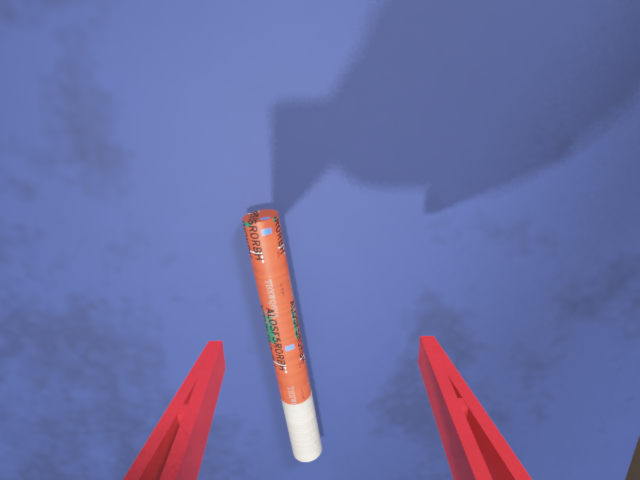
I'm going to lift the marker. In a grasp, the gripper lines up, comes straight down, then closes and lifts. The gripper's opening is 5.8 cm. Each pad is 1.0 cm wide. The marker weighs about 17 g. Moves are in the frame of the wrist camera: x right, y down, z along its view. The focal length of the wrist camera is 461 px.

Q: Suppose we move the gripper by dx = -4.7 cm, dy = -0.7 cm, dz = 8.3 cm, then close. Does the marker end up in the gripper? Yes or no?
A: No

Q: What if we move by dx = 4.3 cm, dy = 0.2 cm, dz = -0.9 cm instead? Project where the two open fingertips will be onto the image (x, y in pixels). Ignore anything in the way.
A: (371, 369) and (580, 364)

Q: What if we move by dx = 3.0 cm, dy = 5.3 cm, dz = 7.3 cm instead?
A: (324, 430) and (451, 427)

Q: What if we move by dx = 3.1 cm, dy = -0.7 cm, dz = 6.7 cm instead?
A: (325, 301) and (457, 298)

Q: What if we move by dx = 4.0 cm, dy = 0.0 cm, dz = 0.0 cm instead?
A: (359, 354) and (553, 349)
